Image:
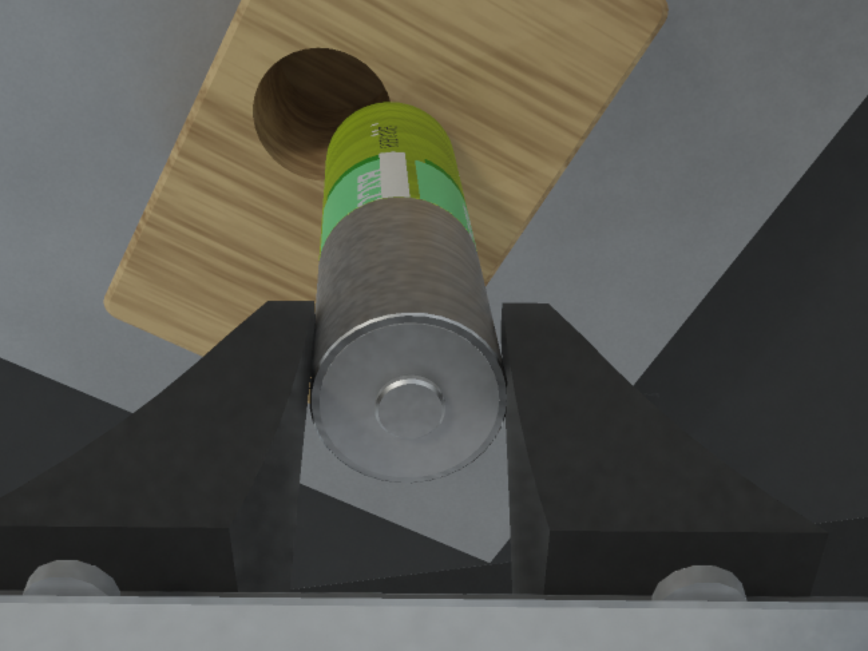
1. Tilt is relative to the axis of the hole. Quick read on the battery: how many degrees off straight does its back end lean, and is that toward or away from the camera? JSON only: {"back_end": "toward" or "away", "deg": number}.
{"back_end": "toward", "deg": 5}
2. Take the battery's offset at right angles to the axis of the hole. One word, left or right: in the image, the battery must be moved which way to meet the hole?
left
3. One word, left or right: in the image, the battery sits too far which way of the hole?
right
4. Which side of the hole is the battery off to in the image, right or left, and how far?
Right, 11 mm
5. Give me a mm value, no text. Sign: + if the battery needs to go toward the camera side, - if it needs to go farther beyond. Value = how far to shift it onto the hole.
4
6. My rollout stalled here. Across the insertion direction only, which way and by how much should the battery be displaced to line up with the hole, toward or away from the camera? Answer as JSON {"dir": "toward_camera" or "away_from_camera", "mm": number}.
{"dir": "toward_camera", "mm": 4}
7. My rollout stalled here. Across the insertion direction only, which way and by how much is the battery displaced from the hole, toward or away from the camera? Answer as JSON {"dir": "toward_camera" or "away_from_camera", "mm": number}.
{"dir": "away_from_camera", "mm": 4}
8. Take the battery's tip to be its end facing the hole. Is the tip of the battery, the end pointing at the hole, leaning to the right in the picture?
No
